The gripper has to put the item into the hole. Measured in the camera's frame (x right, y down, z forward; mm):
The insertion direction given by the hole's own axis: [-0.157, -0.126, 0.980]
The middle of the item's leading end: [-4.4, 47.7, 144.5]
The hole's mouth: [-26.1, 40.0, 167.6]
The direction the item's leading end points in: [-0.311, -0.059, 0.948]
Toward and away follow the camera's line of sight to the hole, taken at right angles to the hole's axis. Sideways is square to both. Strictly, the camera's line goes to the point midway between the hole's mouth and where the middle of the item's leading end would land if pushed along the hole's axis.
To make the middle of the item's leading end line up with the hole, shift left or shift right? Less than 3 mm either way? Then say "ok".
left
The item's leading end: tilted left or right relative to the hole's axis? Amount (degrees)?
10° left
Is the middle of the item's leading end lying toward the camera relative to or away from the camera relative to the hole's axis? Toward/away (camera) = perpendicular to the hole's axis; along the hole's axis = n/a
away
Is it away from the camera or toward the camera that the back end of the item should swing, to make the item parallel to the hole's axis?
away
